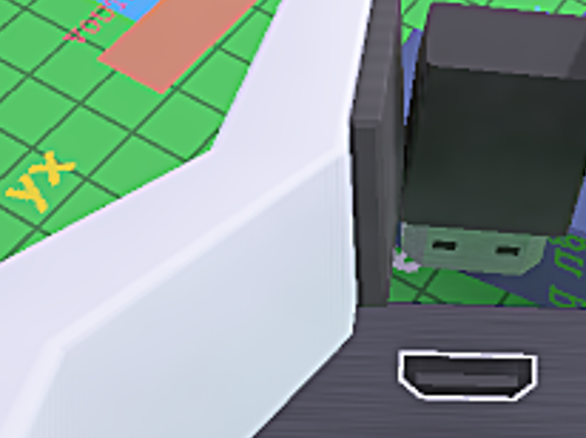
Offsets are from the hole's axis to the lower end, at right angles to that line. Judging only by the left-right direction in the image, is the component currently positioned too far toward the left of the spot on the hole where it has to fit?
Yes
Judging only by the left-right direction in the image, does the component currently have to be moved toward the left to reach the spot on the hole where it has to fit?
No
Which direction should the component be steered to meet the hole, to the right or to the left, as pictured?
It should be steered to the right.
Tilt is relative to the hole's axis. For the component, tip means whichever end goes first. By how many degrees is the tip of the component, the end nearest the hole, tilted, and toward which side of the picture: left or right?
5° to the left
